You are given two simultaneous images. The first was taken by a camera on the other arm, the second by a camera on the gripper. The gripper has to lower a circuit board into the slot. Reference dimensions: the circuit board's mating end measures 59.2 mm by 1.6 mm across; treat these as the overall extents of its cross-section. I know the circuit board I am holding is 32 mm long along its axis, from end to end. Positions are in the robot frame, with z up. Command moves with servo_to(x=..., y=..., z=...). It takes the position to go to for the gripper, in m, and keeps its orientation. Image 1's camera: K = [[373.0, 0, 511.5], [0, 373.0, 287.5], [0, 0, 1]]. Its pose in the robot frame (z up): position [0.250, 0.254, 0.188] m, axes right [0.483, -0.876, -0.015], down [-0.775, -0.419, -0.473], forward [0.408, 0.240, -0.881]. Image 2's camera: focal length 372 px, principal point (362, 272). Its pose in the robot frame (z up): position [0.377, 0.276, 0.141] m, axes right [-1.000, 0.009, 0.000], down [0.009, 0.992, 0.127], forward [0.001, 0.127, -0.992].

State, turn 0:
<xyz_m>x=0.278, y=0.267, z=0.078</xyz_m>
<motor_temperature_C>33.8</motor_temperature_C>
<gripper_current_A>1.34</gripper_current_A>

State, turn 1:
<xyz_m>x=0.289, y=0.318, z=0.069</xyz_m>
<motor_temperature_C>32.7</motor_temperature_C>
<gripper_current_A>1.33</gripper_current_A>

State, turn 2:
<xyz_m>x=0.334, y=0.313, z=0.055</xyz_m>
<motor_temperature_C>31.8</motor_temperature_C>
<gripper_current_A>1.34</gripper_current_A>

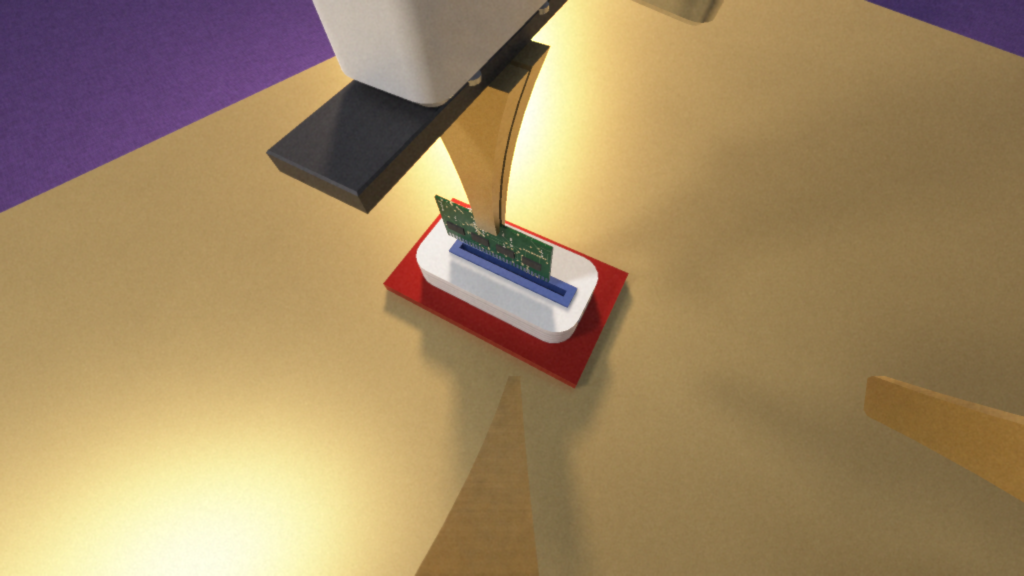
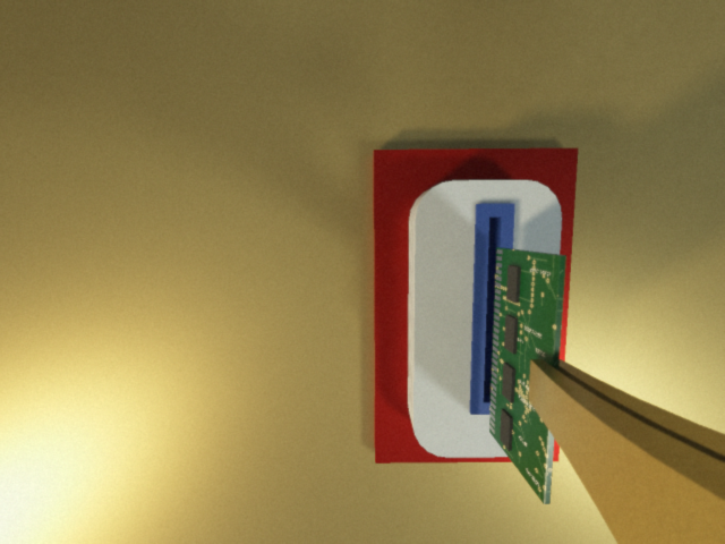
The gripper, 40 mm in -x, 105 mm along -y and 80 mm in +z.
servo_to(x=0.294, y=0.208, z=0.135)
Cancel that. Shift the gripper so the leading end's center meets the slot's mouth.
servo_to(x=0.334, y=0.305, z=0.050)
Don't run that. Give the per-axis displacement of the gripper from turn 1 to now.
x=0.045, y=-0.005, z=-0.014
